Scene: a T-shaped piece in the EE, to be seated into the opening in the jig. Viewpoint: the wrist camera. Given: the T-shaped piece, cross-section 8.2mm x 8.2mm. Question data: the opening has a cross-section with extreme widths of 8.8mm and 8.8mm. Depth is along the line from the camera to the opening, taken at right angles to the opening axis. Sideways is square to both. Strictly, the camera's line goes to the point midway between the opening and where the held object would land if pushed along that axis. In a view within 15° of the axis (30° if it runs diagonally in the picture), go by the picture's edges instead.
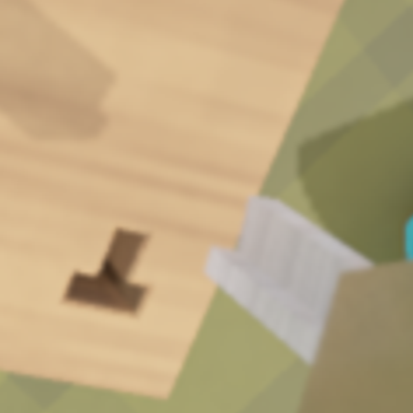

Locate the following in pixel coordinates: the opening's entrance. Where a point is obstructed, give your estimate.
(116, 270)
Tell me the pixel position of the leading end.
(253, 238)
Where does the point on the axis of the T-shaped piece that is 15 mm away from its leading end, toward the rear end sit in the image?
(307, 278)
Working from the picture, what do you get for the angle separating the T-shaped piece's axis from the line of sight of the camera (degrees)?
23.3°
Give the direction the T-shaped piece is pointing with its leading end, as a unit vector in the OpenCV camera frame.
[-0.28, -0.22, 0.93]
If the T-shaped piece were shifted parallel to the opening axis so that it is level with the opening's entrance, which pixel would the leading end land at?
(204, 187)
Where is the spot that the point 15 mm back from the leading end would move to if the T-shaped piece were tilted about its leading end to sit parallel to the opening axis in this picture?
(324, 312)
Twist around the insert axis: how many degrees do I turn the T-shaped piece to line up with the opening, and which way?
6.0°, clockwise
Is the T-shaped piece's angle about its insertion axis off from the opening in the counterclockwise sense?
Yes.
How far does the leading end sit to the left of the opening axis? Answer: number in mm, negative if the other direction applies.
-12.2
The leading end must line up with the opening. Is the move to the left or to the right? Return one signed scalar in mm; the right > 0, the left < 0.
-12.2
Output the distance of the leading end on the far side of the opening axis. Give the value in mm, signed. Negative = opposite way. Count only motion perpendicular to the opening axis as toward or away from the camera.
-0.6
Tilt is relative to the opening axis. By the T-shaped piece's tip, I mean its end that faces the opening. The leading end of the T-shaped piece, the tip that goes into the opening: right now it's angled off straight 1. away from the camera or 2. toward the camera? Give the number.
1
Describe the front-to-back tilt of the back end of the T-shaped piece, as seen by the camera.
Leaning toward the camera
